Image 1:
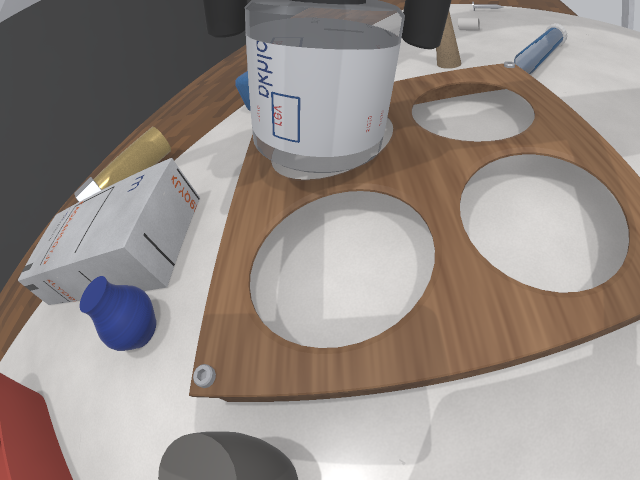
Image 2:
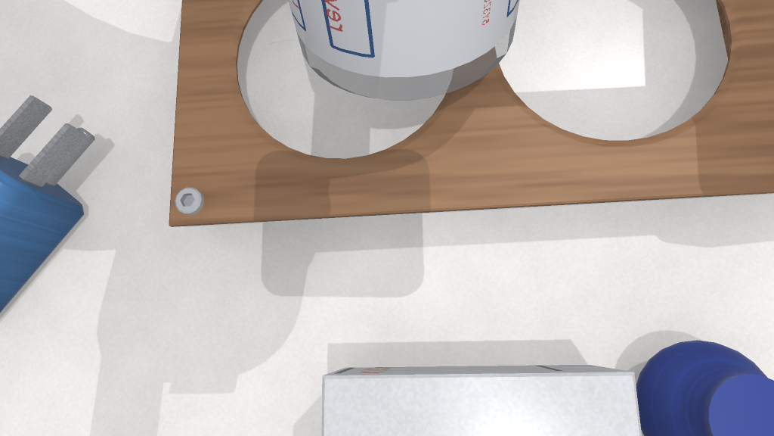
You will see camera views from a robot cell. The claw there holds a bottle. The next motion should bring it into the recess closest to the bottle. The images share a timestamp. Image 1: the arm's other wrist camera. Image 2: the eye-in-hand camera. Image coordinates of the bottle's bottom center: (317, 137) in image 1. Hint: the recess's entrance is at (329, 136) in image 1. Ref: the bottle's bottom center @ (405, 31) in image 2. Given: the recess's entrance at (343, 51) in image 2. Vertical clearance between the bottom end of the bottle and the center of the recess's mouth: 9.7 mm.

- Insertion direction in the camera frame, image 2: [0.08, 0.22, 0.97]
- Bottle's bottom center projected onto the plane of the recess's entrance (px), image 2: (407, 53)
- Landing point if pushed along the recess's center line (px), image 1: (325, 157)
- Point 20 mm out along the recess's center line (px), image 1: (314, 97)
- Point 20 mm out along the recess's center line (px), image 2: (328, 1)
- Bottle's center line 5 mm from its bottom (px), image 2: (404, 12)
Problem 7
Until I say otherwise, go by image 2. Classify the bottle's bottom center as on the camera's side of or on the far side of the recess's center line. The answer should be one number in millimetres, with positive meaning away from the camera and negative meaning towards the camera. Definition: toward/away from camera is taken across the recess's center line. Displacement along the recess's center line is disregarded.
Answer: -4.3
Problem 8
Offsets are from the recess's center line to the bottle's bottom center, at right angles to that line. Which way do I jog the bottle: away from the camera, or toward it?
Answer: away
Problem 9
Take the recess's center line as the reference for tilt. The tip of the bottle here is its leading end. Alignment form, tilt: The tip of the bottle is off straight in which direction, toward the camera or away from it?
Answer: The tip is off straight by 20° toward the camera.
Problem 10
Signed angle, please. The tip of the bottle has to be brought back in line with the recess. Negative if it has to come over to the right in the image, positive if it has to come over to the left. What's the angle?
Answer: -4°
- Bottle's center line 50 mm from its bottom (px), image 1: (325, 8)
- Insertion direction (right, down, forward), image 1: [0.31, 0.63, 0.71]
